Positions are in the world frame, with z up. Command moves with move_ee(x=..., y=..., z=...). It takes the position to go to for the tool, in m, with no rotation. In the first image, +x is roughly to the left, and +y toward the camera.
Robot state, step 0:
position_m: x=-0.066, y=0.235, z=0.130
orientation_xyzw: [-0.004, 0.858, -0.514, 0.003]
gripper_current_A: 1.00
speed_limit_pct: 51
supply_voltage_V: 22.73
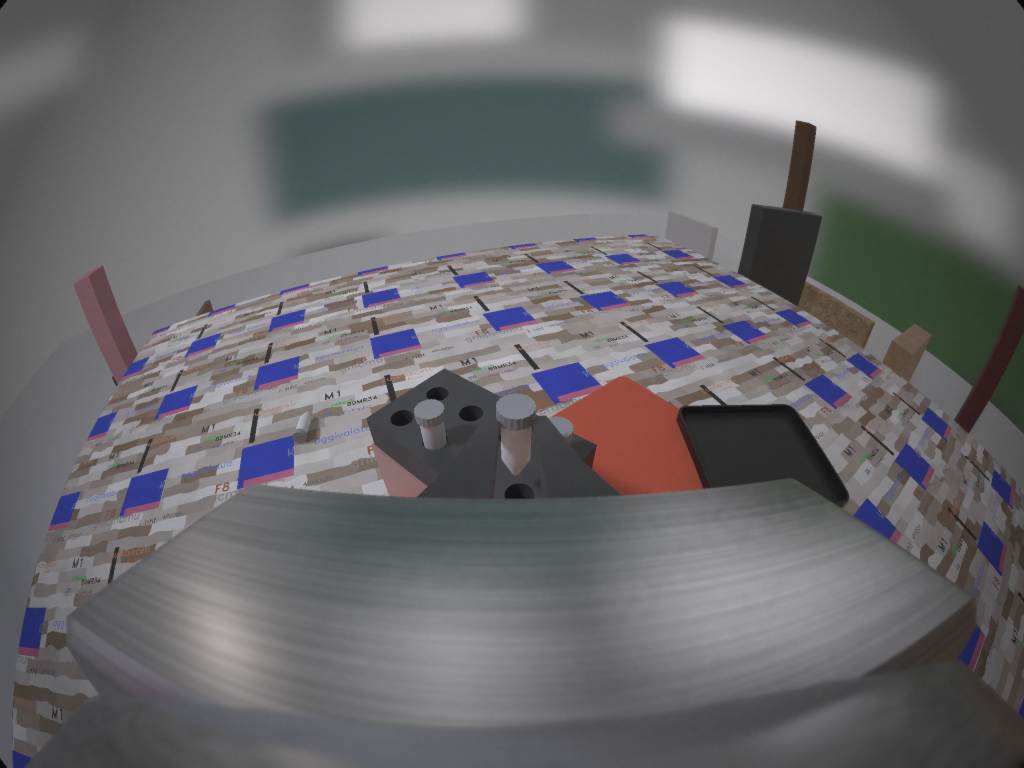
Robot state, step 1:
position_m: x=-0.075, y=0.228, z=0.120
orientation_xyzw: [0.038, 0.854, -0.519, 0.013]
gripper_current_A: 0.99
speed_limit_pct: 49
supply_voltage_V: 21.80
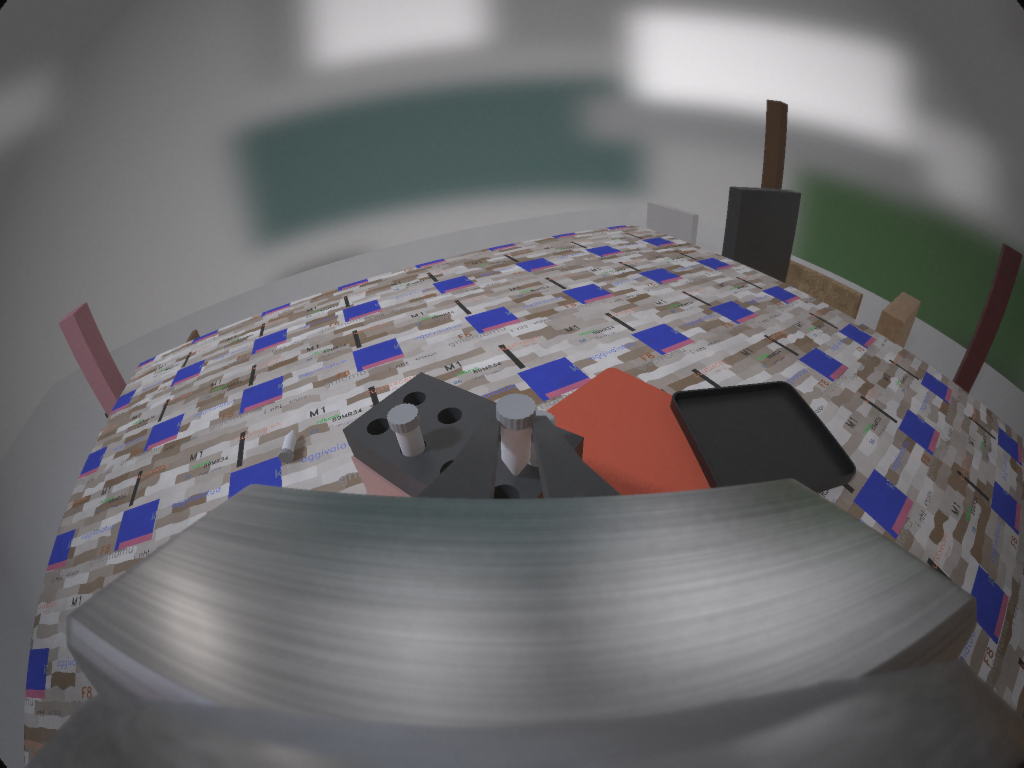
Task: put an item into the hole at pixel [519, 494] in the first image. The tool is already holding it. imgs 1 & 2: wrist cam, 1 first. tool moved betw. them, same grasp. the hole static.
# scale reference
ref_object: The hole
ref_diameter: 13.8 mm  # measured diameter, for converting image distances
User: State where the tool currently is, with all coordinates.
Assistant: x=-0.075, y=0.228, z=0.120
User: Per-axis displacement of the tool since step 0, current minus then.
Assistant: x=-0.009, y=-0.007, z=-0.010
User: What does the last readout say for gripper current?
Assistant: 0.99 A
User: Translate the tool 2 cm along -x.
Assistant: move_ee(x=-0.095, y=0.228, z=0.120)
